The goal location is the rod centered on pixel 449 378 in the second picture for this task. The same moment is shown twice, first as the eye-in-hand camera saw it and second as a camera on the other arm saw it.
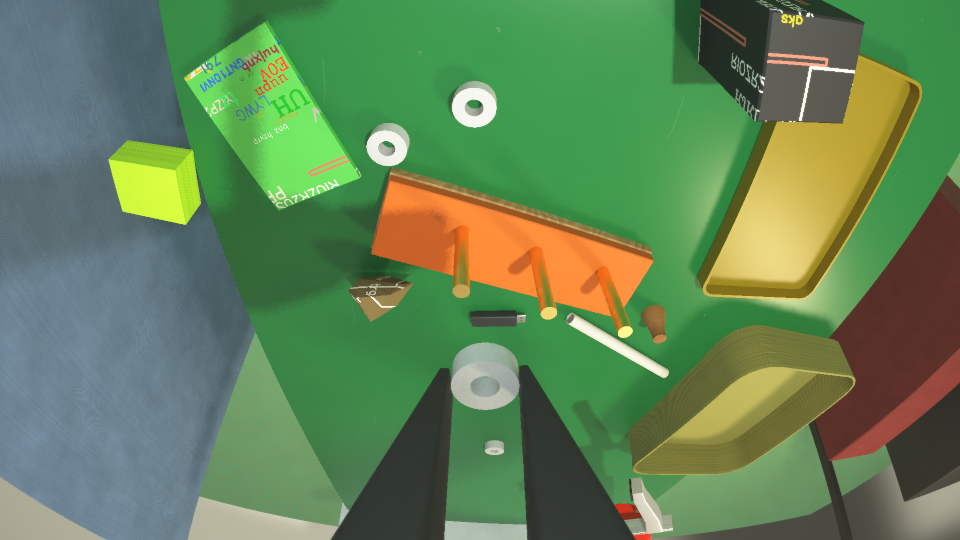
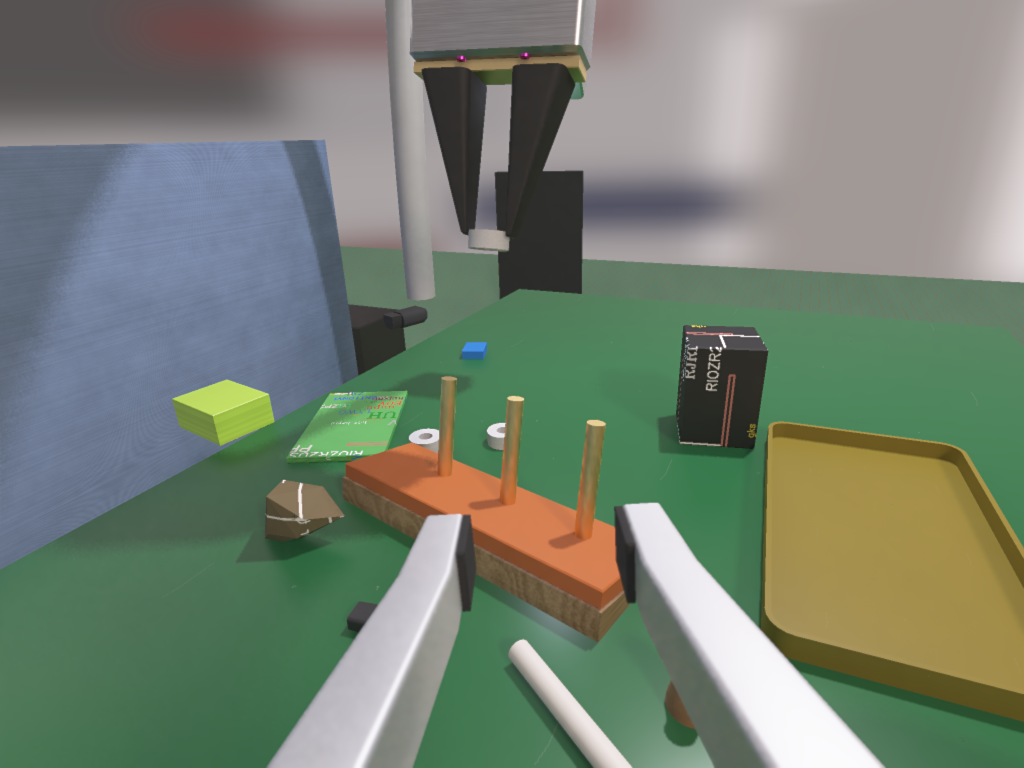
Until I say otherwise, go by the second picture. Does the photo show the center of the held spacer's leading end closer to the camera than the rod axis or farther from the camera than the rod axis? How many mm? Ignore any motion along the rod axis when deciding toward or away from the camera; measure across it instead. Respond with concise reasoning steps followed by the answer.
The second picture: leading end at (488, 249), rod at (449, 378)
The first picture: leading end at (485, 367), rod at (461, 291)
Let g be the gap along the axis, d the offset away from the second picture's camera, and s the offset to the right in the second picture
s ≈ 17.4 mm
In the second picture it looks 72.0 mm out along the axis: 0.97 g + 0.26 d - 0.01 s = 72.0
In the first picture it looks 25.9 mm out along the axis: 0.62 g - 0.71 d - 0.34 s = 25.9
Solving: g = 70.0 mm, d = 16.3 mm
=> Farther, 16.3 mm

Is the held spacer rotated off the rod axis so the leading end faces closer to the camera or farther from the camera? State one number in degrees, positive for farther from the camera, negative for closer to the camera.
-5

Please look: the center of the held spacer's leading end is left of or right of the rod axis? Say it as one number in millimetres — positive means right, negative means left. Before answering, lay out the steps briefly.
Leading end at (488, 249), rod at (449, 378)
Gap along the axis ≈ 70.4 mm
Pushed straight on, it lands at (480, 373)
Its miss has a component of 30.8 px right
Scale that way ≈ 1.77 px/mm
Offset = 30.8 / 1.77 = 17.4 mm
=> 17.4
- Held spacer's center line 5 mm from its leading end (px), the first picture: (485, 377)
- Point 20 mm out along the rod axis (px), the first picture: (460, 318)
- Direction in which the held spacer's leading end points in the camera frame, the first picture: [0.01, -0.52, 0.85]
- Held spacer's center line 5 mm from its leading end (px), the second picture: (488, 240)
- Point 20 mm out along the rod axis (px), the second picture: (451, 343)
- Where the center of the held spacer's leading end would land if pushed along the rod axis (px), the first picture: (480, 253)
